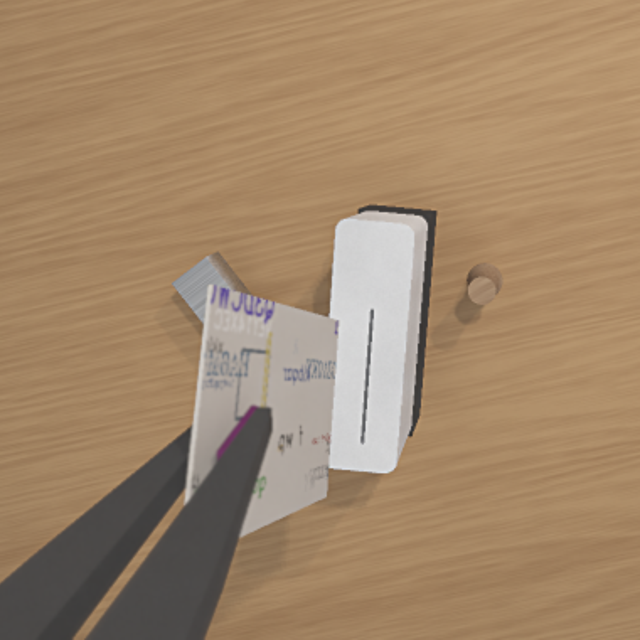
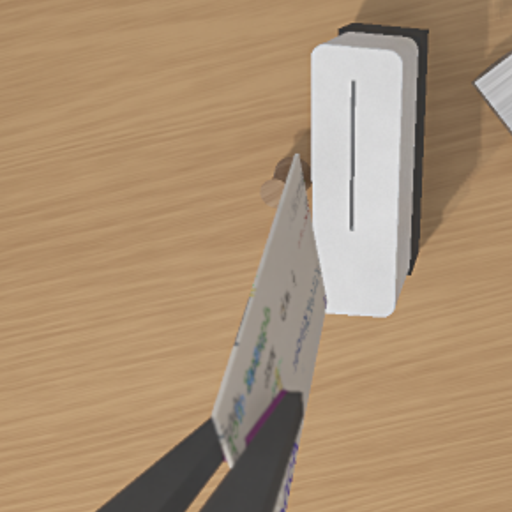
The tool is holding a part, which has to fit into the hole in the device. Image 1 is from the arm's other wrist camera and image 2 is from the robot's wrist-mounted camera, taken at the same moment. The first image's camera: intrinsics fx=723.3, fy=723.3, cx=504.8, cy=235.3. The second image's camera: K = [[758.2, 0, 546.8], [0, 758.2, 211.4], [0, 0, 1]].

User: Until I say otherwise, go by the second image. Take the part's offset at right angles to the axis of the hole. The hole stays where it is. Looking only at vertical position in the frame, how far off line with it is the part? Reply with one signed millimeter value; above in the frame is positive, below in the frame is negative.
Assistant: -7.4 mm
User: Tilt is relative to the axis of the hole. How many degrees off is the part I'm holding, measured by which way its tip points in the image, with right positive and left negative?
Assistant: -4°
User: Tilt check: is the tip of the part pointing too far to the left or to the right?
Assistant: left
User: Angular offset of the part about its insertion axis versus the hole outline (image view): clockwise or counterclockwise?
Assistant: counterclockwise
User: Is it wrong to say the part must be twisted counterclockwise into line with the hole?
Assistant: Yes
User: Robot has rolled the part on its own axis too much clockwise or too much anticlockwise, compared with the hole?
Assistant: anticlockwise
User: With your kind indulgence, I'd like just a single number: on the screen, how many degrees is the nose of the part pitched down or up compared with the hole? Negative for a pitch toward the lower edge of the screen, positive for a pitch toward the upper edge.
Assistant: +18°
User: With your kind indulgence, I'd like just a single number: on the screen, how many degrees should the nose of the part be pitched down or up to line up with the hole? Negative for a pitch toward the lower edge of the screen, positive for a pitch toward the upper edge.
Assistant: -18°
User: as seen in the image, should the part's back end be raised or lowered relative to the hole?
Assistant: it should be raised.
